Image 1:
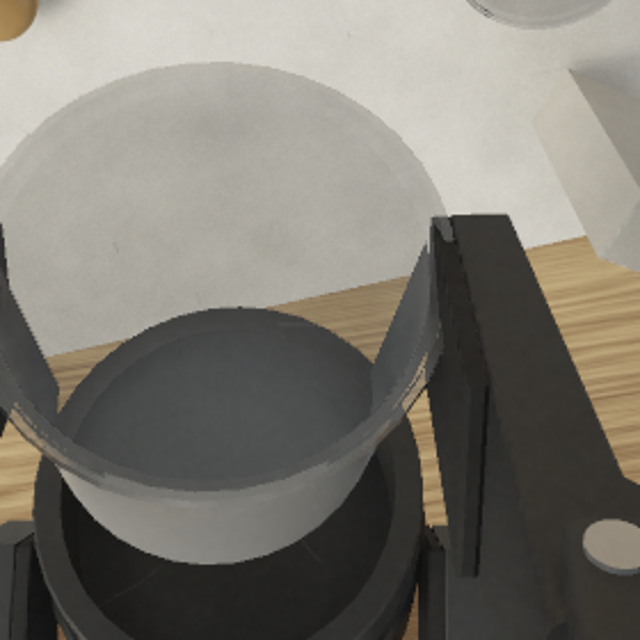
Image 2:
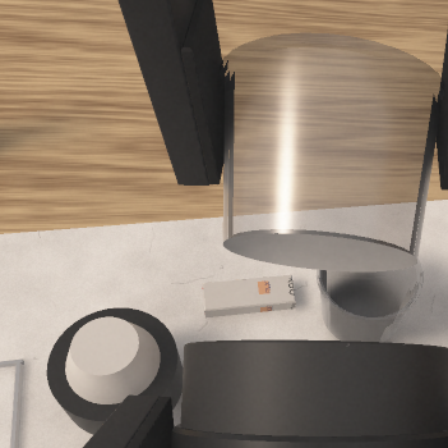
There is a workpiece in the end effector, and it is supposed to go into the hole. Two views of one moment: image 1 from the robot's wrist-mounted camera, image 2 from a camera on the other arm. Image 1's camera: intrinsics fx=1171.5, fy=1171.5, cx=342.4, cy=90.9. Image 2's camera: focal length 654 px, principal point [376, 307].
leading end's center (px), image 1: [217, 394]
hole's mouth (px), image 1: [229, 481]
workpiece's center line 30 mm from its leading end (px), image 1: [214, 283]
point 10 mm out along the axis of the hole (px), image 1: [224, 455]
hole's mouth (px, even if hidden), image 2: [320, 347]
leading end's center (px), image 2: [321, 255]
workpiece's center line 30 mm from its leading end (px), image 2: [332, 120]
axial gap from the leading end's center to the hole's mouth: 20.0 mm
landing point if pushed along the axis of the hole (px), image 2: [319, 348]
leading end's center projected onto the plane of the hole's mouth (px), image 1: [227, 452]
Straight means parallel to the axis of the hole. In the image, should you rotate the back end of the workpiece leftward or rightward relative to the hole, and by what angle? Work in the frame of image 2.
Leftward, 3°
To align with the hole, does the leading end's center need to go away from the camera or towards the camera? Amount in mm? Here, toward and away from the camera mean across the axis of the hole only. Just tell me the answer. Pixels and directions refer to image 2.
towards, 4.1 mm
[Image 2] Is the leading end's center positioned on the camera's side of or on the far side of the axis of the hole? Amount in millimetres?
far side, 4.1 mm
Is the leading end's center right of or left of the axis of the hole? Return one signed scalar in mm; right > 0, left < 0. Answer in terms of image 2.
-0.2
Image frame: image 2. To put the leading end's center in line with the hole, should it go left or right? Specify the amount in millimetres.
right, 0.2 mm
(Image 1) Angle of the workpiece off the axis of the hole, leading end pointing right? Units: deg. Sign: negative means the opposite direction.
-3
